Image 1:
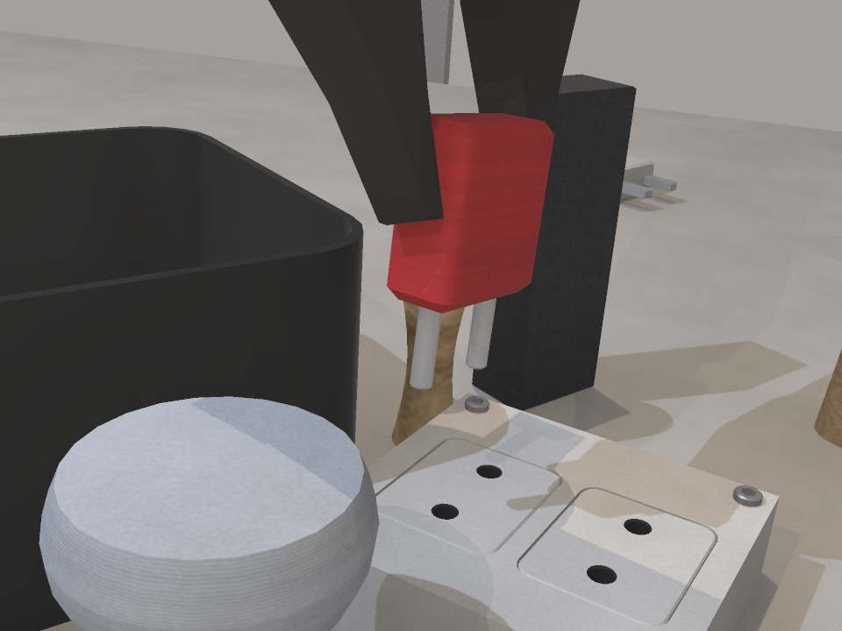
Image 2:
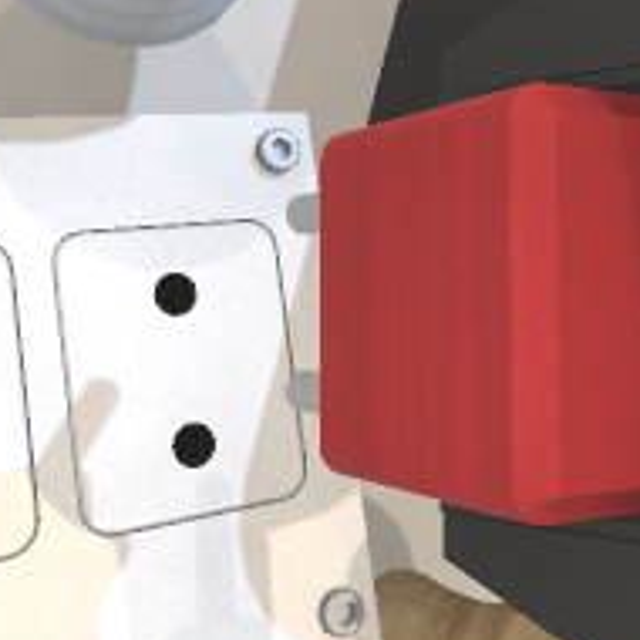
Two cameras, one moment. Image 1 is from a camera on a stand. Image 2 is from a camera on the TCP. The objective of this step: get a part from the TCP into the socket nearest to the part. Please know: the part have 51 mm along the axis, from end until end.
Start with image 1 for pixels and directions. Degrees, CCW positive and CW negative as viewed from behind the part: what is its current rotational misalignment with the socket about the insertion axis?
-6°
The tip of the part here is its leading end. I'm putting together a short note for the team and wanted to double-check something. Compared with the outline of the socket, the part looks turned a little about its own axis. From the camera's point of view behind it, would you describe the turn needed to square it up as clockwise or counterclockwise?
Counterclockwise
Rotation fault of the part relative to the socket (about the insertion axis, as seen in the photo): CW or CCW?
CW
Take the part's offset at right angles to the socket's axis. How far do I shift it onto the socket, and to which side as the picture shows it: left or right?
6 mm to the right
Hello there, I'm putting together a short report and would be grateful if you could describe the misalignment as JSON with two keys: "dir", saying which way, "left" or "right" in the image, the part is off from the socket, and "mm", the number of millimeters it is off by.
{"dir": "left", "mm": 6}
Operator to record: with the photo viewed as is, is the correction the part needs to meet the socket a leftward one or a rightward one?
Rightward
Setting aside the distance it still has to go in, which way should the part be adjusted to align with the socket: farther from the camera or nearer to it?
Farther
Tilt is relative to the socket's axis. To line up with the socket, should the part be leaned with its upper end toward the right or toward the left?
Its upper end should be leaned toward the left.
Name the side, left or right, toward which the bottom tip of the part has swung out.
left
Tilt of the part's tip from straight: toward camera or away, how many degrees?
Toward, 6°
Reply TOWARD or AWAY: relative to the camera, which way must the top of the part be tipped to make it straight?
TOWARD
